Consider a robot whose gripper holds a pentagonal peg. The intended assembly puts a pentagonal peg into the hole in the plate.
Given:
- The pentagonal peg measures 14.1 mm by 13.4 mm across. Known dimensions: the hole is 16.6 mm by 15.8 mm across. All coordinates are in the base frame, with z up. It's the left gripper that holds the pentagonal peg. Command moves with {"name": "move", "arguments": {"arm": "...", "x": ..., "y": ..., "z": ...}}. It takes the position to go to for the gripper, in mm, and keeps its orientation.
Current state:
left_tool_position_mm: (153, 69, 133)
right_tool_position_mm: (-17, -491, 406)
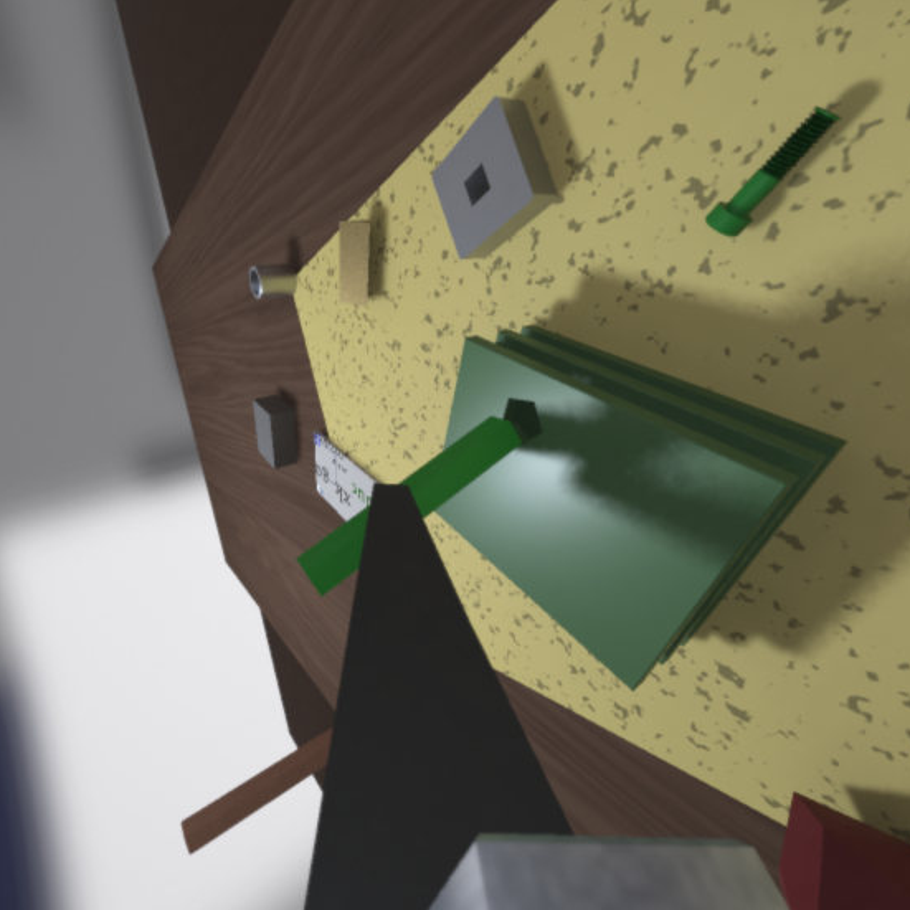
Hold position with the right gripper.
{"name": "move", "arguments": {"arm": "right", "x": -17, "y": -491, "z": 406}}
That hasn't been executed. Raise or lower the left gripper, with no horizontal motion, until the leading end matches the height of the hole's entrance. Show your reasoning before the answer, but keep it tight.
Now at (153, 69, 133)
Move by (0, 0, -3)
x: 153 + 0 = 153
y: 69 + 0 = 69
z: 133 - 3 = 130
So: {"name": "move", "arguments": {"arm": "left", "x": 153, "y": 69, "z": 130}}
